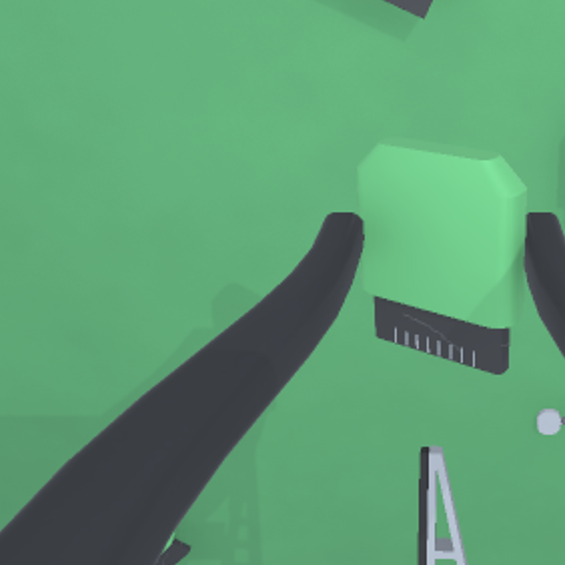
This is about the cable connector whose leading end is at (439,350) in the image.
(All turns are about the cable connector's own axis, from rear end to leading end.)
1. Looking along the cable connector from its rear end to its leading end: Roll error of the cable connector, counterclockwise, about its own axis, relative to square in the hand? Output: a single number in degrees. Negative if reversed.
-30
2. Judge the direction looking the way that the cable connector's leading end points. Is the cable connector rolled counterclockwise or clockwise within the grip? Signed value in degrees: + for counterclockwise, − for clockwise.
-30
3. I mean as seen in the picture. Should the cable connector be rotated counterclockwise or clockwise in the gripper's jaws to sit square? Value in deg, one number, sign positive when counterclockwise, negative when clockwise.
30
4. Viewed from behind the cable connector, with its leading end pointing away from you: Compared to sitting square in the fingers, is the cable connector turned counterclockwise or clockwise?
Clockwise
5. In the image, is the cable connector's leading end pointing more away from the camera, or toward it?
Away
